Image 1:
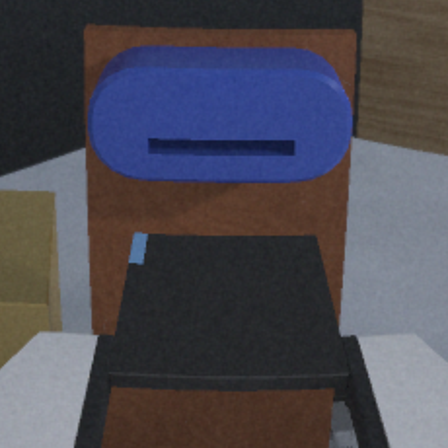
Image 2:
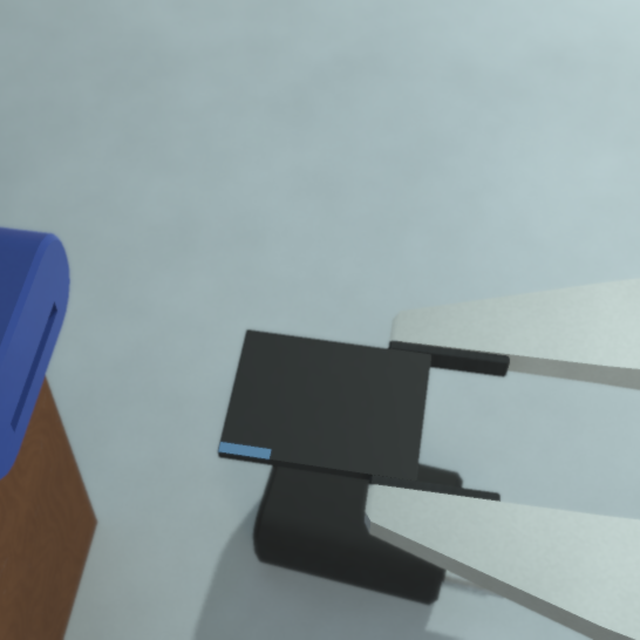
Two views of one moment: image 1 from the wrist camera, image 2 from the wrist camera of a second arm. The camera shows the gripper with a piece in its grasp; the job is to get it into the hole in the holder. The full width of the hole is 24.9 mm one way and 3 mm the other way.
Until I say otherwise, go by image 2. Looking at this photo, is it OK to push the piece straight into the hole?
Yes. It's lined up and straight, so guide it straight in.
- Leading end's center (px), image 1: [225, 241]
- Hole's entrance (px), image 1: [221, 148]
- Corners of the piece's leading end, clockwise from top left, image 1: [134, 232], [316, 234], [315, 247], [134, 245]
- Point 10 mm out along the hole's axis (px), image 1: [222, 171]
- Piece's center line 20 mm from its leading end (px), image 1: [227, 322]
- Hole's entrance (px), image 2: [35, 365]
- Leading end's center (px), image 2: [232, 391]
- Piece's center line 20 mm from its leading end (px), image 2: [351, 408]
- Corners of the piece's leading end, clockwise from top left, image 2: [246, 328], [246, 335], [217, 457], [217, 451]
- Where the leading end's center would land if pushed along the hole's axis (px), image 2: [35, 364]
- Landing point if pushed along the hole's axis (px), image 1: [222, 147]
